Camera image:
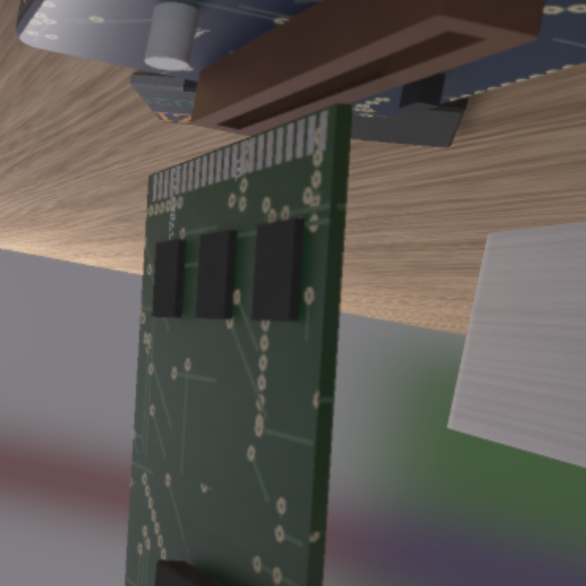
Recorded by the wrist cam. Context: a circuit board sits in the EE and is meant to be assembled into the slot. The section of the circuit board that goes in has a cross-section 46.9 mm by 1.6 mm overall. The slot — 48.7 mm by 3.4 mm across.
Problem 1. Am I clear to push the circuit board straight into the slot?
Not yet. Swing the circuit board's back end 7° left, pivoting on its leading end. Twist it 3° counterclockwise, as seen from its back end. Move the circuit board 8.1 mm right and 5.9 mm to the near side. Then slide it straight in.
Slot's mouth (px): (318, 92)
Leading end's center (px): (228, 146)
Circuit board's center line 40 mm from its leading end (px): (207, 494)
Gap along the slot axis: 5.7 mm
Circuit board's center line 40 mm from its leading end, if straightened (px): (162, 487)
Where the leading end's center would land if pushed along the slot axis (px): (238, 97)
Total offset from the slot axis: 10.0 mm
